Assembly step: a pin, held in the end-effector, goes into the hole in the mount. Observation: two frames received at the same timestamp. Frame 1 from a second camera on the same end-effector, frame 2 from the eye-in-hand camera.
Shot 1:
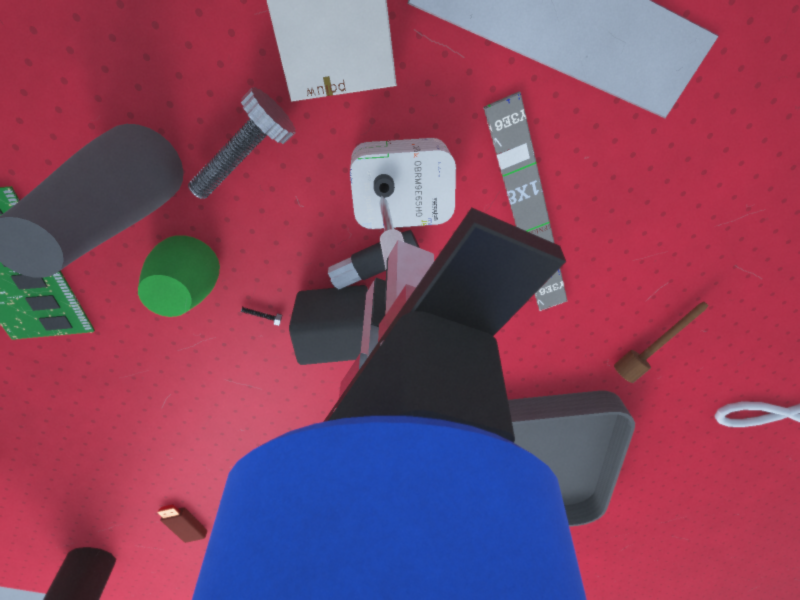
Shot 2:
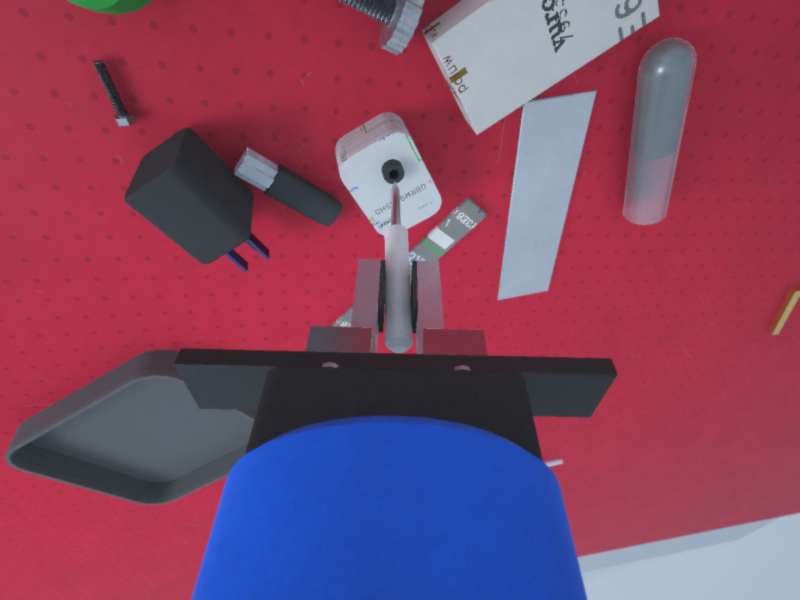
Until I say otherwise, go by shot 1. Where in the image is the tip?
(381, 195)

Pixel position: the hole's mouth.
(384, 188)

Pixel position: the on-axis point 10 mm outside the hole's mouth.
(385, 196)

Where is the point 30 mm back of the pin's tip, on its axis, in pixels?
(391, 239)

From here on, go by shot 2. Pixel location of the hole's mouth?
(394, 174)

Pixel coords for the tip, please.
(395, 181)

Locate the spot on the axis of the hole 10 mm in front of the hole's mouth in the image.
(398, 186)

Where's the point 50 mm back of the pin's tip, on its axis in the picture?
(397, 275)

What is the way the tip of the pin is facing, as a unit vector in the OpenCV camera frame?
[-0.02, -0.81, 0.58]

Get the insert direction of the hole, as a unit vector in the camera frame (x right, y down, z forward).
[-0.19, -0.69, 0.70]

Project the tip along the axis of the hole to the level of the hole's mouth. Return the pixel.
(391, 173)

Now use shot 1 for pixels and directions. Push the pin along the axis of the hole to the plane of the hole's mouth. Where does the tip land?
(381, 189)

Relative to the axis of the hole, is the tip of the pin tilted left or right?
left

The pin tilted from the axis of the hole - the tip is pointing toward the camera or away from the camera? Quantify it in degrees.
toward, 13.3 deg

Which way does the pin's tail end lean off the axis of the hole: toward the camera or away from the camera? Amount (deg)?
away, 13.3 deg

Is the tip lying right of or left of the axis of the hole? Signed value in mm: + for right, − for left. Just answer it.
-1.3

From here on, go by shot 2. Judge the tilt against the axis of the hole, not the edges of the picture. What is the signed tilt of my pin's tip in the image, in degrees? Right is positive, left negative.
12.4°

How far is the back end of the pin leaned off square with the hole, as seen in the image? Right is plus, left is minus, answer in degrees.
-12.4°

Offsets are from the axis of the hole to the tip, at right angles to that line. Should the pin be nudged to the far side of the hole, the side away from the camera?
Yes

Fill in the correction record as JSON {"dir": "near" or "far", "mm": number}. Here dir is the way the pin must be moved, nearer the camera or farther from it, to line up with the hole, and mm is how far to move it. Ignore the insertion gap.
{"dir": "far", "mm": 1.2}
